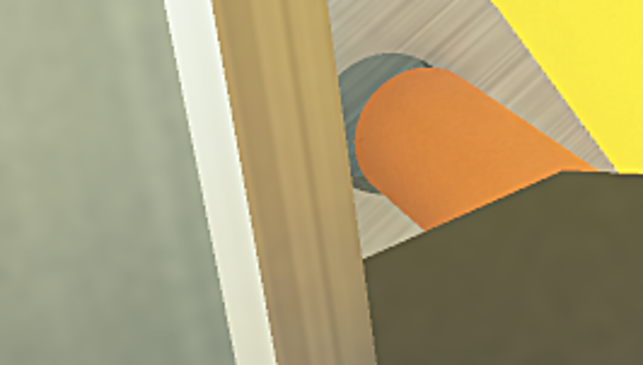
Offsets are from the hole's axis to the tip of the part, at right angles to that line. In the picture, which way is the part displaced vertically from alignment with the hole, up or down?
Down
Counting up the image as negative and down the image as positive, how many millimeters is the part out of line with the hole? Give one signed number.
+1 mm
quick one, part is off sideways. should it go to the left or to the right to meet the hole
to the left
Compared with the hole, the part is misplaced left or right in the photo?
Right
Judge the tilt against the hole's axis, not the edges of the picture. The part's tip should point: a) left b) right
b
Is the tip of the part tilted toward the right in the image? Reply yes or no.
no
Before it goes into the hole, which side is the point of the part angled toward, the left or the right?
It's angled toward the left.
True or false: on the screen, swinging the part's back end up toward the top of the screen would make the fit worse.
False
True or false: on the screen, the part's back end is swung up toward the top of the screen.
False
